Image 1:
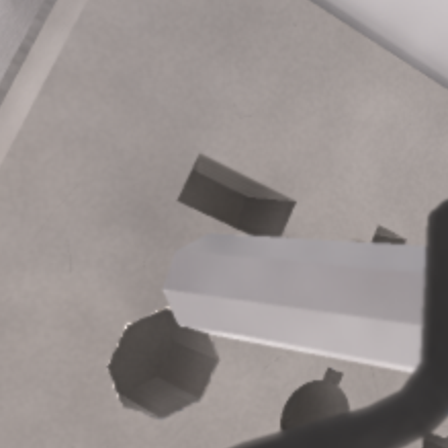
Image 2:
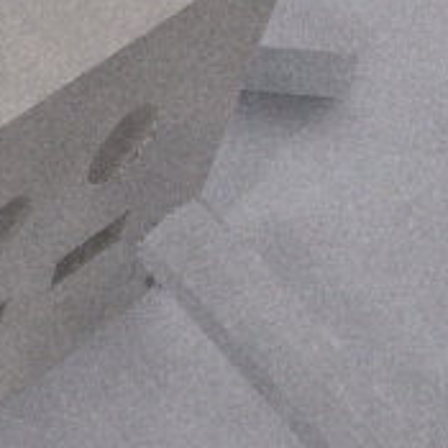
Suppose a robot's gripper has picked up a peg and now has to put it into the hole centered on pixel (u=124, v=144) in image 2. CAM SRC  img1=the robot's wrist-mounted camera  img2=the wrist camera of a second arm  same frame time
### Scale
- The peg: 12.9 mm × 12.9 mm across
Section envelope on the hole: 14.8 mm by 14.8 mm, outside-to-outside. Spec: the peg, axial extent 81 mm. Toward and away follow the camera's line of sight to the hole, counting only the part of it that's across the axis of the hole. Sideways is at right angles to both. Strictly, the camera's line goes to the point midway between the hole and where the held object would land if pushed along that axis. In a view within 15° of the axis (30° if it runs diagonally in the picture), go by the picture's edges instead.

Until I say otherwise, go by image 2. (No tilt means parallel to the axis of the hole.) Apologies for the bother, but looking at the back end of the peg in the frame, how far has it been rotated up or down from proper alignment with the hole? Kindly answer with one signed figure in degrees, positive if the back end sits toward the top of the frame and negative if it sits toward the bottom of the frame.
-8°
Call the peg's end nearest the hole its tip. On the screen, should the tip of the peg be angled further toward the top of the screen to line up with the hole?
No
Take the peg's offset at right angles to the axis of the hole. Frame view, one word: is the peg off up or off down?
down
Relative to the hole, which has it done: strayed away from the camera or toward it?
away
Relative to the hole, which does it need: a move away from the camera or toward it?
toward
